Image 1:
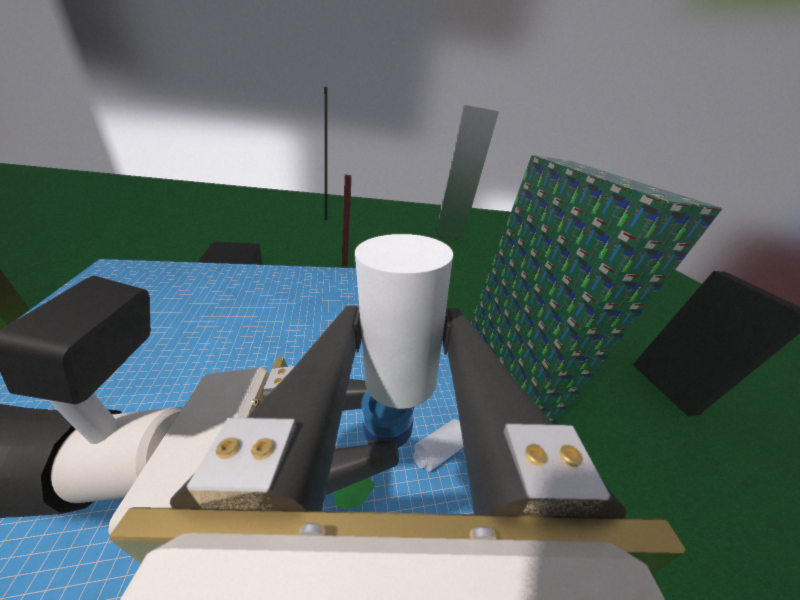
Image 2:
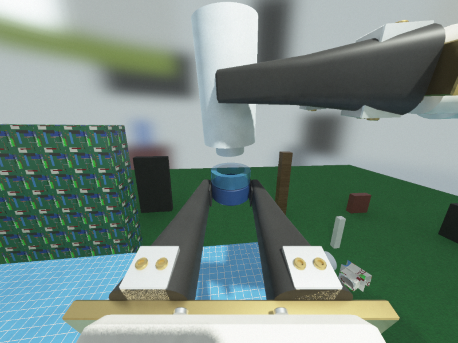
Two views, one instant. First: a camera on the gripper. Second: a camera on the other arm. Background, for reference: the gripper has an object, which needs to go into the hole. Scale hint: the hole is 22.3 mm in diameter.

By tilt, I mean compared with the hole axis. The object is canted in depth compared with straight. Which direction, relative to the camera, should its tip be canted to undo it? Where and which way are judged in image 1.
Away from the camera
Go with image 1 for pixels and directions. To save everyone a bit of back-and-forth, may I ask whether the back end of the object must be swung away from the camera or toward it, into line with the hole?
Toward
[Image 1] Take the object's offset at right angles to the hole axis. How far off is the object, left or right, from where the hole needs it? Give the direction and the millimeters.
7 mm right
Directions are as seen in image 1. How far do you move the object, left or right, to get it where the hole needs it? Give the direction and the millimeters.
7 mm left
